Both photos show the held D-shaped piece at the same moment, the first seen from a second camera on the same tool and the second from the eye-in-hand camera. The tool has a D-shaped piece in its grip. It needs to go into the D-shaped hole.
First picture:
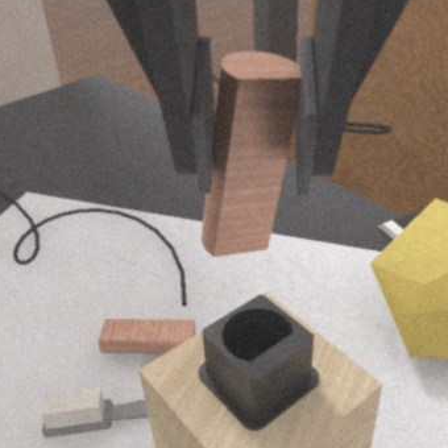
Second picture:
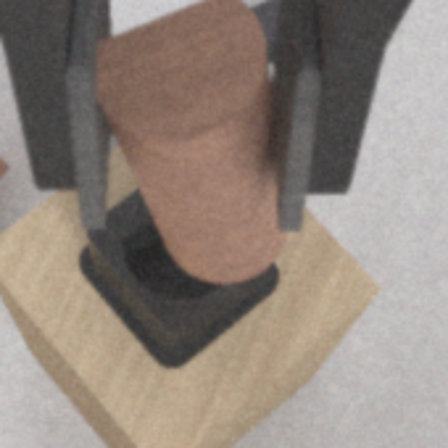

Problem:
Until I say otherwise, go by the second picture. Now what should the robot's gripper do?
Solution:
Tilt the D-shaped piece's tail end 10° to the right, pivoting on its leading end. Roll it 20° anticlockwise, as seen from its tail end. Shift the D-shaped piece 5.2 mm to the left and 4.6 mm away from the viewer. Then guide it straight in.
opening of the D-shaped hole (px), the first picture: [257, 333]
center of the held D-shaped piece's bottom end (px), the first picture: [234, 240]
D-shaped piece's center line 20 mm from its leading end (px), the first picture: [247, 163]
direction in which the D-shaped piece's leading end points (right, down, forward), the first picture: [-0.14, 0.79, 0.60]
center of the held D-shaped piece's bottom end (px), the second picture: [225, 222]
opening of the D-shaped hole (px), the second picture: [181, 239]
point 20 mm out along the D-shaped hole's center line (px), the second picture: [185, 190]
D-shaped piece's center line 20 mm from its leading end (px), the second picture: [205, 153]
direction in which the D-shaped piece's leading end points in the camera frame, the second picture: [0.14, 0.30, 0.94]
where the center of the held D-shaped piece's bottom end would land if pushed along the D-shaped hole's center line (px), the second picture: [214, 276]
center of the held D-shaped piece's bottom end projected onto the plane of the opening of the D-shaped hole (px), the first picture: [238, 317]
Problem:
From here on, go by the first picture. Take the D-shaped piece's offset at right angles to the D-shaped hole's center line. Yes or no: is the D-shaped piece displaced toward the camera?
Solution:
No
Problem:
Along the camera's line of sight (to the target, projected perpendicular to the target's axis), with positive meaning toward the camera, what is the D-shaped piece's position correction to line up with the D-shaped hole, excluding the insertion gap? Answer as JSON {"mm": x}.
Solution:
{"mm": 5.4}
